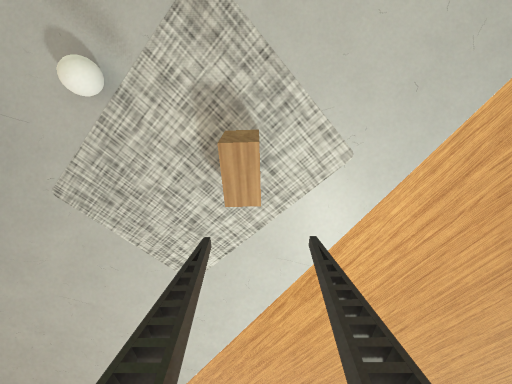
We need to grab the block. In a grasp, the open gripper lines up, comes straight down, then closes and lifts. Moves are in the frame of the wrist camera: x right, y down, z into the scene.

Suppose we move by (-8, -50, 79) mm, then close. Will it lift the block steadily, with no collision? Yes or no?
Yes

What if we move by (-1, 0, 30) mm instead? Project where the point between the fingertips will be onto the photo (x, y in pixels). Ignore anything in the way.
(258, 232)

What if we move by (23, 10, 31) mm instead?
(288, 245)
